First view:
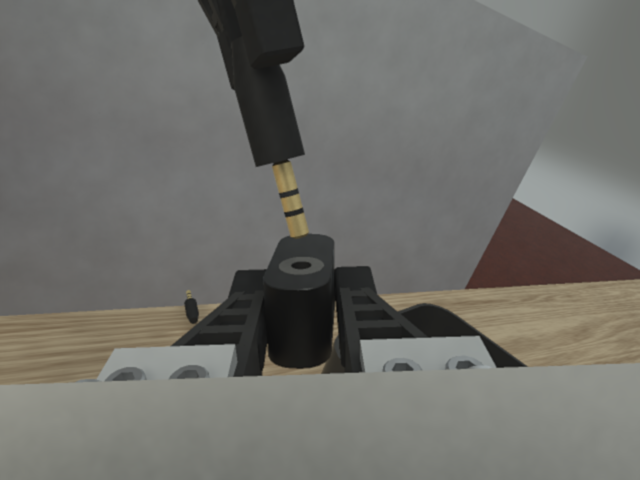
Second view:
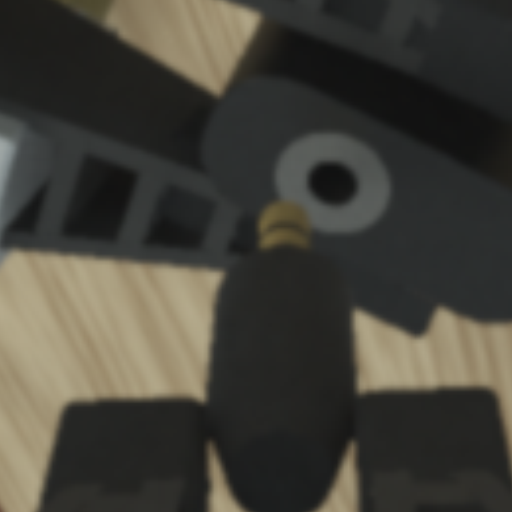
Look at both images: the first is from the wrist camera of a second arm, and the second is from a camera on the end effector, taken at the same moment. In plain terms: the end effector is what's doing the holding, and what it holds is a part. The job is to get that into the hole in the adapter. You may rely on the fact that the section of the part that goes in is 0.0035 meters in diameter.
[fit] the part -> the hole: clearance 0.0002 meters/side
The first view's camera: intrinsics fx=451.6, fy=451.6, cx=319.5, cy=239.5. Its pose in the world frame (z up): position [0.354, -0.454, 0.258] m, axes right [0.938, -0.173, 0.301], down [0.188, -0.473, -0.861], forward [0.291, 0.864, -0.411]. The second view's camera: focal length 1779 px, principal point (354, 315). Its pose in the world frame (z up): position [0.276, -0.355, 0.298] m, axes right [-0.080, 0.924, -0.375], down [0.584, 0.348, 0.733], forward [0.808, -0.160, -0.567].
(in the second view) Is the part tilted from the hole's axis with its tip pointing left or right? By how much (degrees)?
left, 8°
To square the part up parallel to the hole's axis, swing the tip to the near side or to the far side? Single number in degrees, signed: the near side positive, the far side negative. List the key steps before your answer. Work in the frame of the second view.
Tip at (285, 220)
30 mm back along its center line: (281, 435)
If it were straight, that would be at (172, 497)
The difference has a component of 85.0 px to the near side
At about 12.92 px/mm, that's 85.0 / 12.92 = 6.6 mm
Its tail end leans asin(6.6 / 30) = 13° that way, so its tip points to the far side
So: +13
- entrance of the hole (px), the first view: (301, 265)
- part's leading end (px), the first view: (300, 236)
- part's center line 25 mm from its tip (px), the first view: (263, 97)
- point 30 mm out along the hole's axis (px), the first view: (295, 101)
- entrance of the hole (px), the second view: (332, 183)
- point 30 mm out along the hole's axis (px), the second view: (235, 438)
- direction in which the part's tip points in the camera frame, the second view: [-0.03, -0.45, 0.89]
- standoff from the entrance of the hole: 6.6 mm
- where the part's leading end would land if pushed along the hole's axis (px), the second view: (304, 173)
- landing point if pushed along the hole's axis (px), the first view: (301, 270)
